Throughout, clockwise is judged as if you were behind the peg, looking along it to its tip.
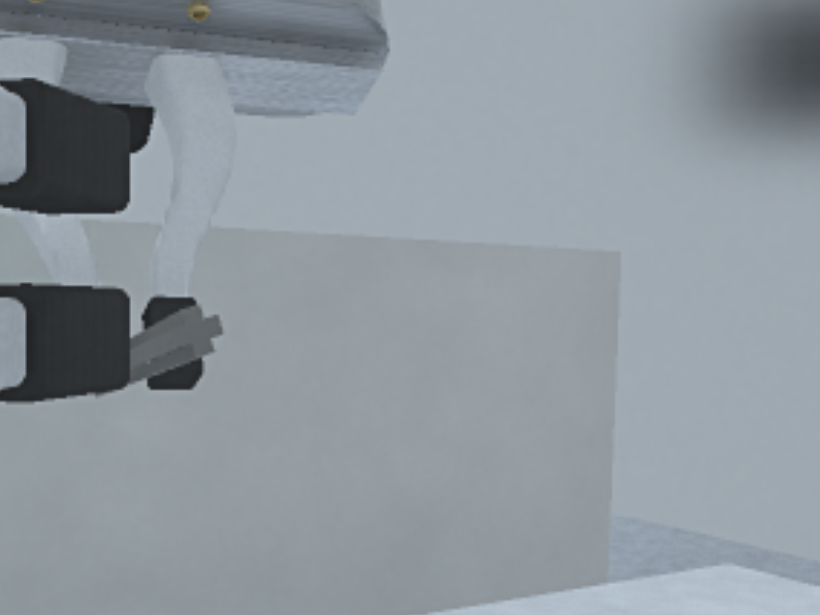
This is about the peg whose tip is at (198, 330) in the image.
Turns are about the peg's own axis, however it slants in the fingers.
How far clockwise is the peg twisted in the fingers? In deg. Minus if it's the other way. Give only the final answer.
17
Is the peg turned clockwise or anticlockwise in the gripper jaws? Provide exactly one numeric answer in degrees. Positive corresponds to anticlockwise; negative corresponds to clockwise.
-17
